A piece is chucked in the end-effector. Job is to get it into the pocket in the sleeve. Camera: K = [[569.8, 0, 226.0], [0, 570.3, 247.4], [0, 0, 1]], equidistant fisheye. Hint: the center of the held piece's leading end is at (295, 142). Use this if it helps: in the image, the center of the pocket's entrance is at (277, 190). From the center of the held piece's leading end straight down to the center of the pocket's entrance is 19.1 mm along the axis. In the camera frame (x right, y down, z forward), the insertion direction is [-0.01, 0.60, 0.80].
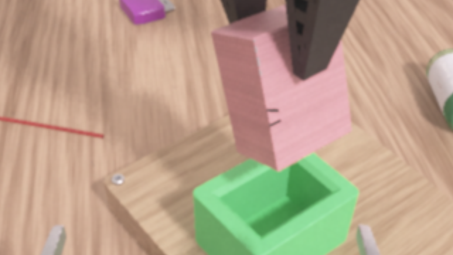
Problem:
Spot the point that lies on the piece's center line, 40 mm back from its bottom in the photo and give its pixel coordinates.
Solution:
(275, 23)
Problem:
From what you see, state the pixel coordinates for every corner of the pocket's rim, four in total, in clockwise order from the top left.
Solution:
(219, 193), (291, 153), (333, 188), (261, 233)
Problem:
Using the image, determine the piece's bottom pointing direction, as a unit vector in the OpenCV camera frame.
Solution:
[0.20, 0.78, 0.59]
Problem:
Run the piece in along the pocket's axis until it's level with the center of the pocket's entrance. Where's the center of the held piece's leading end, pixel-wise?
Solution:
(289, 183)
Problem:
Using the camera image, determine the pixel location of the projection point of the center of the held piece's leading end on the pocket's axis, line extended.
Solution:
(281, 149)
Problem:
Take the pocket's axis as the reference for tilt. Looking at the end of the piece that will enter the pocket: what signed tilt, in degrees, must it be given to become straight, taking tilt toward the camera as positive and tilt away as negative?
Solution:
-14°
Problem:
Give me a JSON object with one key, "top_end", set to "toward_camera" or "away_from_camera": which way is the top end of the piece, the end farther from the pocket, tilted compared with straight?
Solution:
{"top_end": "away_from_camera"}
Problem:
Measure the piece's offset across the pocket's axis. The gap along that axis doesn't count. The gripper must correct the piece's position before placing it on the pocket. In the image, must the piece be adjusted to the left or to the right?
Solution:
To the left
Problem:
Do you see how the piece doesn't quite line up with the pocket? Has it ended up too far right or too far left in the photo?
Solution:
It's ended up too far right.
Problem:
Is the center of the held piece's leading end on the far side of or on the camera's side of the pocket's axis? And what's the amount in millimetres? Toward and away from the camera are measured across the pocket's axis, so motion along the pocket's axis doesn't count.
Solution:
Far side, 4.0 mm
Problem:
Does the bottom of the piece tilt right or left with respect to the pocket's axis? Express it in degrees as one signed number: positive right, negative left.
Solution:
+14
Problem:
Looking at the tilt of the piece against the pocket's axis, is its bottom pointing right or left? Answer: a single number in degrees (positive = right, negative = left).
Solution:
+14
